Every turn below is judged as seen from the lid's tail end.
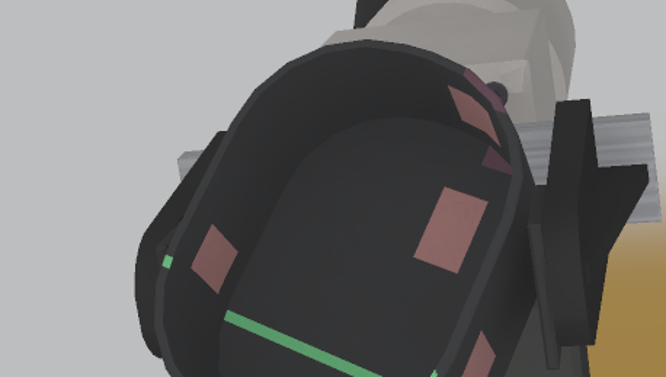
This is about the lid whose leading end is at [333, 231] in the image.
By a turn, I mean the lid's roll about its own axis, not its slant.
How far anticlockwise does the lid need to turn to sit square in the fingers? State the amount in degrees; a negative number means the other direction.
-24
